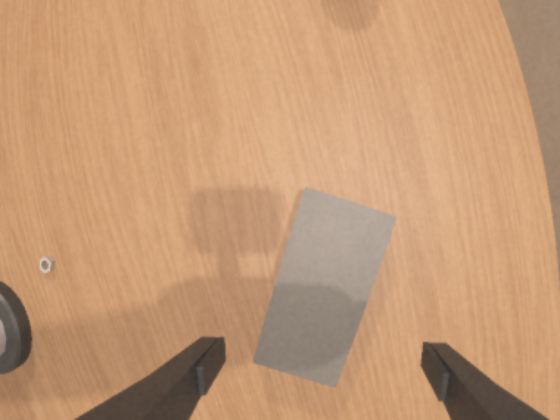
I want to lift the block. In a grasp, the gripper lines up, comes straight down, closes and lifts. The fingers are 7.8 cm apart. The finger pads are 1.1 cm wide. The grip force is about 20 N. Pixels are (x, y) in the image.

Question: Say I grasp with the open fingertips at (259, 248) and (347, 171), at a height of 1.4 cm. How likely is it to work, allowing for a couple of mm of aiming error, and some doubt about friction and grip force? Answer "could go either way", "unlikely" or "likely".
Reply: unlikely
